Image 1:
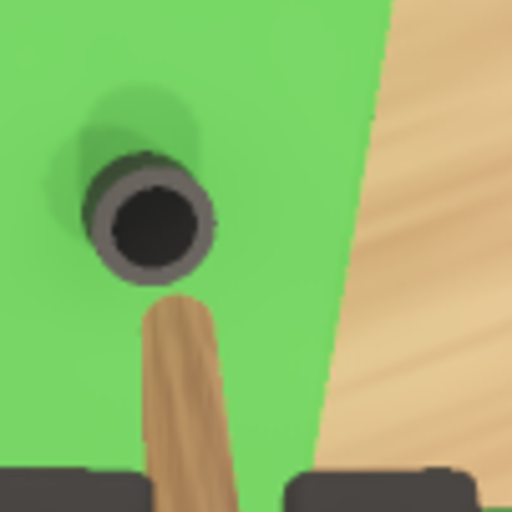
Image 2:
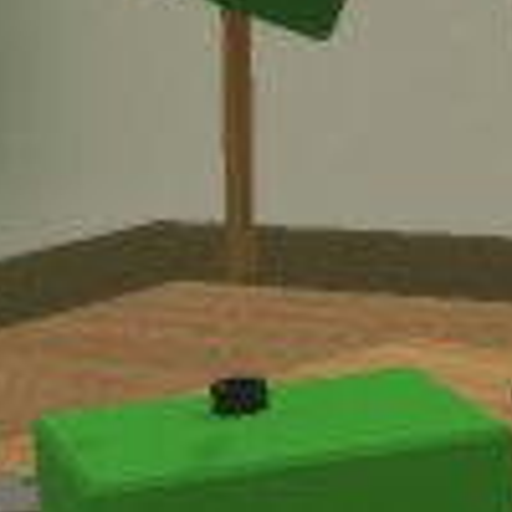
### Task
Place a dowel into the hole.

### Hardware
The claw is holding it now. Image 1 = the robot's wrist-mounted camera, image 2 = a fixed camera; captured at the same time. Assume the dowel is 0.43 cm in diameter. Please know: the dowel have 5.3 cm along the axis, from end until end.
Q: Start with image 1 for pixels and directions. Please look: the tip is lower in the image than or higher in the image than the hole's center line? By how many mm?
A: 1.2 mm lower
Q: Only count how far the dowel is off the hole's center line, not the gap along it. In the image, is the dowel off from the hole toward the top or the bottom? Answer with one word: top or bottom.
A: bottom
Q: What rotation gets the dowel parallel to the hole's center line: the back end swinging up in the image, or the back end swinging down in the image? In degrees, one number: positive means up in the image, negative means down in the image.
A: 0
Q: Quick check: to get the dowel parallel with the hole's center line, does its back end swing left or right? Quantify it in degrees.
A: 11 degrees right
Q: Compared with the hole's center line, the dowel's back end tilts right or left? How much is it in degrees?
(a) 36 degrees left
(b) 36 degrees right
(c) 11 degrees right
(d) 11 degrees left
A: d
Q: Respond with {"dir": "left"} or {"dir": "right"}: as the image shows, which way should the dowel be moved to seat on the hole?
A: {"dir": "right"}
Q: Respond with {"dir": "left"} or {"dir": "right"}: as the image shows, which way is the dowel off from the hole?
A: {"dir": "left"}
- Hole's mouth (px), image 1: (154, 227)
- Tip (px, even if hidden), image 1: (177, 325)
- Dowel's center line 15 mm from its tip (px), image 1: (185, 424)
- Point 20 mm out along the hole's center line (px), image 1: (227, 326)
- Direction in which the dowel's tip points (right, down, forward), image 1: [-0.07, -0.10, 0.99]
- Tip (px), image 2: (240, 274)
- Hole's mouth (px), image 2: (238, 382)
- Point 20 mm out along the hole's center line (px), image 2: (225, 246)
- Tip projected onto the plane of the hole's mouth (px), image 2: (250, 383)
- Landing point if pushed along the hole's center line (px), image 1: (125, 246)
